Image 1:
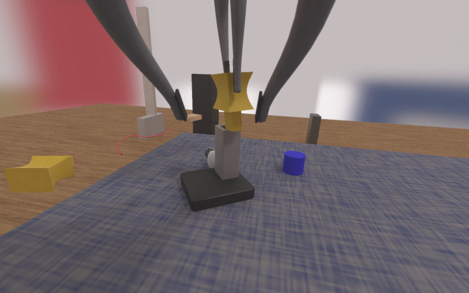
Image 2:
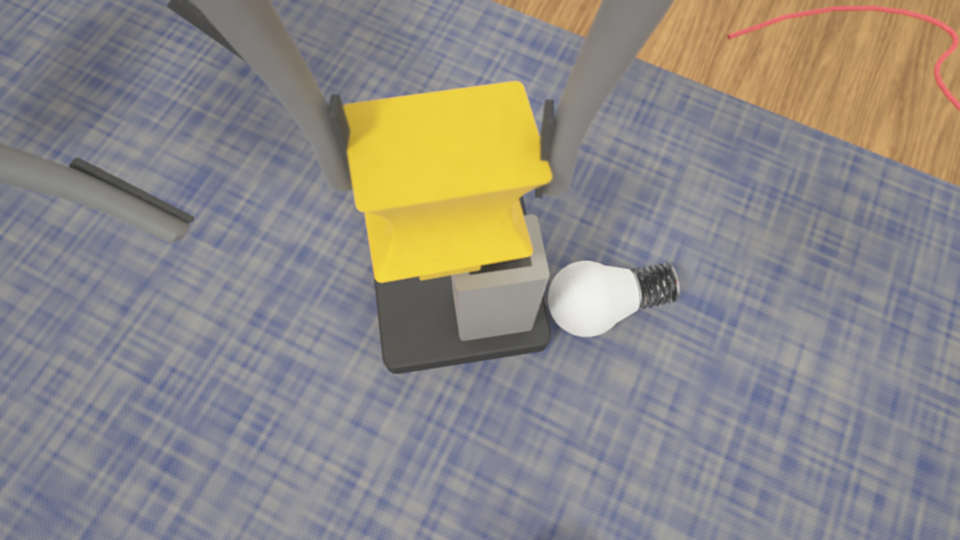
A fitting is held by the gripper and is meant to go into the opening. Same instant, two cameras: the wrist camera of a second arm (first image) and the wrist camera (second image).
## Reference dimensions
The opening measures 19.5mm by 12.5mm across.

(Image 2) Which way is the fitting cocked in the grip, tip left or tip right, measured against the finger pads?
left
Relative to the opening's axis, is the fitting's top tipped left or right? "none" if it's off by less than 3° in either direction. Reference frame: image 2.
none
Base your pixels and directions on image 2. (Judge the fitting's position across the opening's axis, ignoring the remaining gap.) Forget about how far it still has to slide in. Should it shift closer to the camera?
No
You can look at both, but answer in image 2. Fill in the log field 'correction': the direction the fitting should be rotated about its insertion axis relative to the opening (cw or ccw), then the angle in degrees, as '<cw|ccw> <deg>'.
cw 3
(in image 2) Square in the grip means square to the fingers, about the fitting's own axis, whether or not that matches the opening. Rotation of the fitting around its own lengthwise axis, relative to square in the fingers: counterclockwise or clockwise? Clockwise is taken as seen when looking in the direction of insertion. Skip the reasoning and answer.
counterclockwise
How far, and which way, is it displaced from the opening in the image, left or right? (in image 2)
15.6 mm left
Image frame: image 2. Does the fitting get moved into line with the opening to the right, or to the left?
right
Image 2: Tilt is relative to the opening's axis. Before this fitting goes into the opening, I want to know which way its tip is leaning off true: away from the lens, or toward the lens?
Toward the lens
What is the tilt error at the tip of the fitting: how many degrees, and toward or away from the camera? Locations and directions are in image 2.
5° toward the camera
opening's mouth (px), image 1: [227, 127]
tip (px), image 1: [233, 129]
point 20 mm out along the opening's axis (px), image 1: [228, 109]
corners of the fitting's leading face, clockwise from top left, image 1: [225, 128], [234, 127], [241, 130], [232, 132]
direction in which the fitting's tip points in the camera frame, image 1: [0.05, 0.95, 0.30]
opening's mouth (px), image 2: [497, 251]
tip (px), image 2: [446, 259]
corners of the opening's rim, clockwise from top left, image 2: [463, 237], [524, 229], [532, 266], [469, 275]
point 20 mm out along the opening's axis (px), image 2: [500, 224]
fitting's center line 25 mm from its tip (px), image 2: [446, 217]
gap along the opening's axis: 0.9 mm
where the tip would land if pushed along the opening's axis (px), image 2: [446, 260]
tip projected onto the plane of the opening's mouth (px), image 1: [233, 130]
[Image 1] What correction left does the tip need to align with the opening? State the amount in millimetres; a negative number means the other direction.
6.6
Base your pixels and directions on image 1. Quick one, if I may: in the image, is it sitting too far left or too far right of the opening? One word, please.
right
